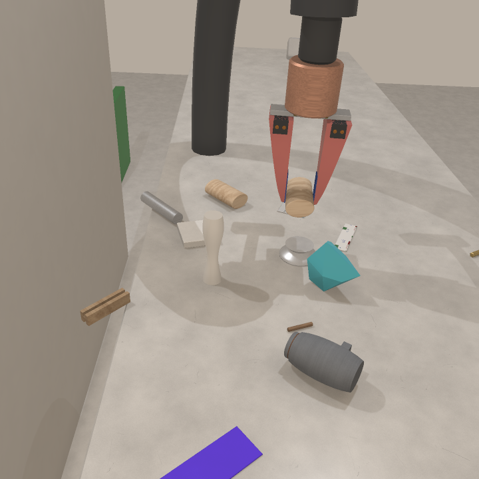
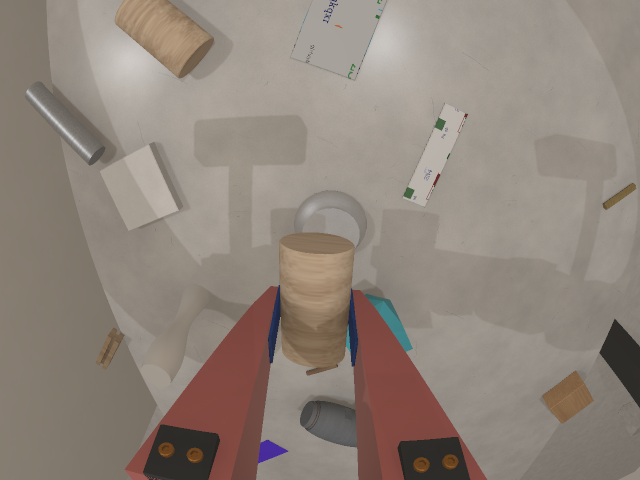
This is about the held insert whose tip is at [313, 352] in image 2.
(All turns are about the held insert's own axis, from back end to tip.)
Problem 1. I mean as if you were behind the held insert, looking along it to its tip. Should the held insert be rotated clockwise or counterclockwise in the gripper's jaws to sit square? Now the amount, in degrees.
9° counterclockwise
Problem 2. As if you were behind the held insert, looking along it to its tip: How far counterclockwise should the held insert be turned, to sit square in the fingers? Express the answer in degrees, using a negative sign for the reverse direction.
9
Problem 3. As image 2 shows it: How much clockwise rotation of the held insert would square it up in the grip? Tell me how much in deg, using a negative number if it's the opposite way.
-9
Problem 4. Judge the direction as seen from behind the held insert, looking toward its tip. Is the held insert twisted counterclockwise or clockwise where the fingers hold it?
clockwise
